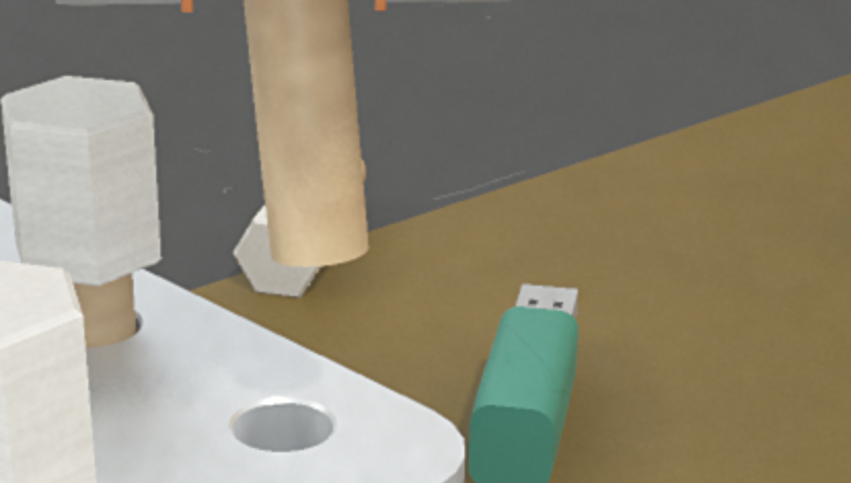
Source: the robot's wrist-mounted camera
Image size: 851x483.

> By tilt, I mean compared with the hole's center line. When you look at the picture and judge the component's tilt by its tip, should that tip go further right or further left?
The tip should go further left.

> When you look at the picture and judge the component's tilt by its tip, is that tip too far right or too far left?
The tip is too far right.

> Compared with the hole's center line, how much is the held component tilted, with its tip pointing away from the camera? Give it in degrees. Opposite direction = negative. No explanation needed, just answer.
-8

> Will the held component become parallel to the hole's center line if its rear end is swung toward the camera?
yes

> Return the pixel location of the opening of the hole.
(282, 424)

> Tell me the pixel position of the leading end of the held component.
(319, 251)

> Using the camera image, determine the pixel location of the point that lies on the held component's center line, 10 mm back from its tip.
(308, 129)

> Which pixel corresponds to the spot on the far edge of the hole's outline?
(283, 399)

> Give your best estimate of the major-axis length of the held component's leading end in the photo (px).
98 px

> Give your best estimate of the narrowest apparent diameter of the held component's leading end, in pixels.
28 px

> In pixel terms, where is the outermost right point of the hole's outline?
(333, 423)

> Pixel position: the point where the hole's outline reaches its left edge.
(232, 424)

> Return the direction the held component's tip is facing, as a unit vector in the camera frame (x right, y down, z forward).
[0.09, 0.91, 0.41]

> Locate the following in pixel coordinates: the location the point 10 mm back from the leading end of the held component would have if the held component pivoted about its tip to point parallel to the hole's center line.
(318, 134)
